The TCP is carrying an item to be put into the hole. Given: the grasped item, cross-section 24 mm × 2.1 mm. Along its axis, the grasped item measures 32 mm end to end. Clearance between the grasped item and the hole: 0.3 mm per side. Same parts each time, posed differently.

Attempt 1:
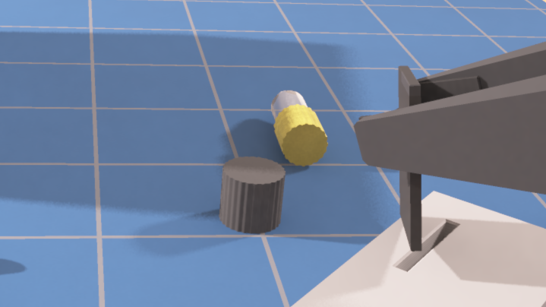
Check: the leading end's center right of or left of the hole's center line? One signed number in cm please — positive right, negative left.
-0.38

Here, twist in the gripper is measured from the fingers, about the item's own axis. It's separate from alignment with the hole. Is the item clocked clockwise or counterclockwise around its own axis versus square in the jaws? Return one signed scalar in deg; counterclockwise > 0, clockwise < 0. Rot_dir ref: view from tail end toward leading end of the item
32

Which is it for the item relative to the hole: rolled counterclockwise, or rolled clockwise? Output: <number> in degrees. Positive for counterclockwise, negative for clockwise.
30
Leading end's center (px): [410, 232]
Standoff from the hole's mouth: 0.25 cm

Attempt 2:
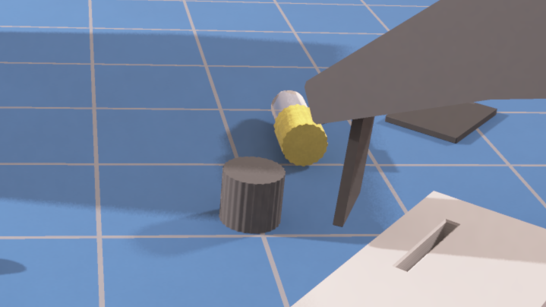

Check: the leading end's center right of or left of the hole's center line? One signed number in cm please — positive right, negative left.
-1.73

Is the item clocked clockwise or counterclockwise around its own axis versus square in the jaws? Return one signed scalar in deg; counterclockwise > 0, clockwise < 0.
29

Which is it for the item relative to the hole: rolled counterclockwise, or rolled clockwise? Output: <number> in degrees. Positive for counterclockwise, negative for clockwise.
19

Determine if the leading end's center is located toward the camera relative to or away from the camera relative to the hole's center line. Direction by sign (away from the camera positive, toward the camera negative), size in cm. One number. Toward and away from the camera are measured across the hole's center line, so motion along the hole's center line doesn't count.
0.61
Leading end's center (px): [346, 208]
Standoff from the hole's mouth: 0.19 cm

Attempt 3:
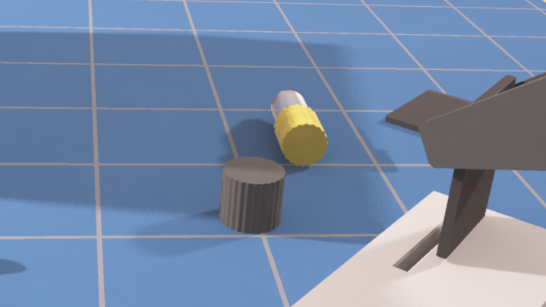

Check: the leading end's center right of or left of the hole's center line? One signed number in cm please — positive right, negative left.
0.62

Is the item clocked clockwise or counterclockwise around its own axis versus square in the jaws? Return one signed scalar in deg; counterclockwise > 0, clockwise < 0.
12

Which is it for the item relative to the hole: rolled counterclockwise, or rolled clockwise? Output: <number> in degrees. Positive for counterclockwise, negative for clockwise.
3

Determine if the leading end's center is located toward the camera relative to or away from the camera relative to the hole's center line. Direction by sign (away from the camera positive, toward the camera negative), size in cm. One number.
0.54
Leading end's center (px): [461, 235]
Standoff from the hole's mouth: 0.05 cm

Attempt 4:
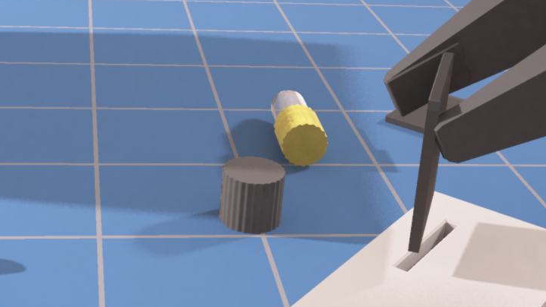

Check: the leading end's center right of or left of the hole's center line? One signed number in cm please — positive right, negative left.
-0.20

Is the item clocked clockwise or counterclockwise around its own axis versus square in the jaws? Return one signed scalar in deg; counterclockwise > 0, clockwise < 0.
-31

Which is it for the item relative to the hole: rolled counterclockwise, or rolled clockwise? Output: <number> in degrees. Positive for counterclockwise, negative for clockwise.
18
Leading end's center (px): [421, 221]
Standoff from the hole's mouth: 0.49 cm

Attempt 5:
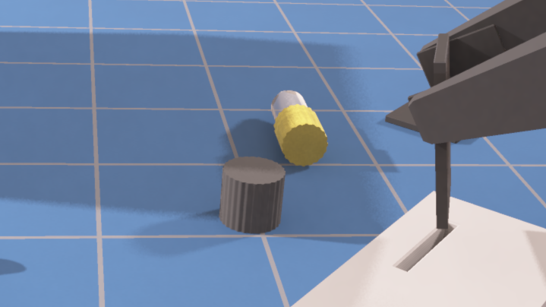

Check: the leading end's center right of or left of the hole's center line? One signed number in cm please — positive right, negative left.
0.18

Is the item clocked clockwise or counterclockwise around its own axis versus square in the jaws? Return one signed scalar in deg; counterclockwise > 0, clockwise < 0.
0

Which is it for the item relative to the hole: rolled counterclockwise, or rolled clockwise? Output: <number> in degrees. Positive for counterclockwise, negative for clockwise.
22

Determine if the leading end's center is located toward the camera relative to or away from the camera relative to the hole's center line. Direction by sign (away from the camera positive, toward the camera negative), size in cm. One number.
-0.10
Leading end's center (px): [444, 205]
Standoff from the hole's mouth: 0.97 cm

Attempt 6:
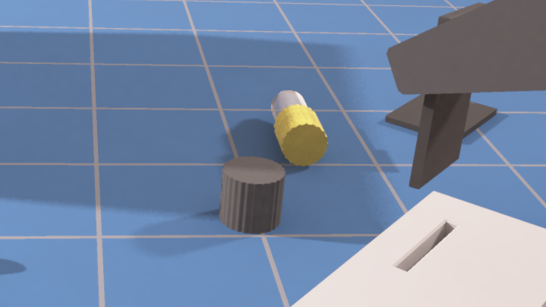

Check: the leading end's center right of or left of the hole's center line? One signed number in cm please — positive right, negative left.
-0.10

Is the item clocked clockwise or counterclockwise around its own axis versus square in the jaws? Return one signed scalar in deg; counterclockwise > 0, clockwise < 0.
13

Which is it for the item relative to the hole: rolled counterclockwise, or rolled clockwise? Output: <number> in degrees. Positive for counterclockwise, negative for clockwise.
5

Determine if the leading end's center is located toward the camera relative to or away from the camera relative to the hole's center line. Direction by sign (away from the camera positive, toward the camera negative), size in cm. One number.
-0.22
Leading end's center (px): [434, 172]
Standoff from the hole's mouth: 1.70 cm

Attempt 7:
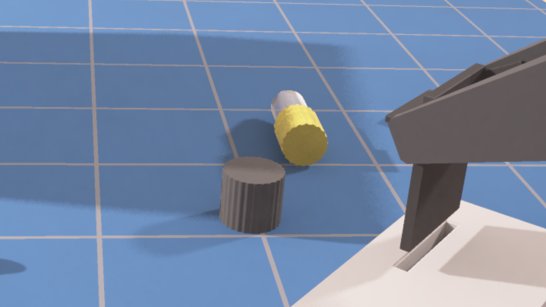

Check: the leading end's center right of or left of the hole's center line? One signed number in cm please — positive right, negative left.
0.00

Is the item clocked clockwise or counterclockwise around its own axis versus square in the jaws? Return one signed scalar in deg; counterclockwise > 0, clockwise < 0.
0

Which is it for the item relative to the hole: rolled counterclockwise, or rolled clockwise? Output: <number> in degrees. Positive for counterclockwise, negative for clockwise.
0

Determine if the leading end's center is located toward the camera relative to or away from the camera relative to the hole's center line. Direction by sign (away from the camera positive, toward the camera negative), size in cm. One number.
0.00
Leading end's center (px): [430, 228]
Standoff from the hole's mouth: 0.36 cm

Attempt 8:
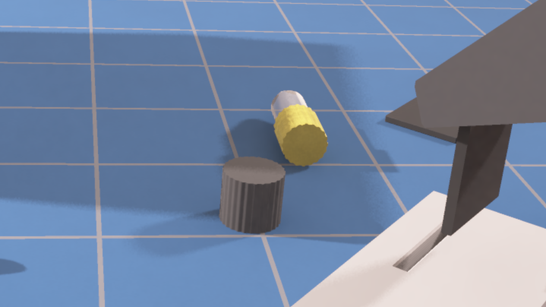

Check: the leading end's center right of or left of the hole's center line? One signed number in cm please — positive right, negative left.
0.71

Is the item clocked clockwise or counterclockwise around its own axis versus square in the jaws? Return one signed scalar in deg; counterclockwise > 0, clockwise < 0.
26

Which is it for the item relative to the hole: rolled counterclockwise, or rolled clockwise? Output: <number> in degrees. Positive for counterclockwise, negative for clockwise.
0

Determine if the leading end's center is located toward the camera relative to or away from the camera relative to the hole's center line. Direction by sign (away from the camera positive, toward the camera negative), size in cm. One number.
-0.16
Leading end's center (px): [470, 214]
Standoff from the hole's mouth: 0.92 cm
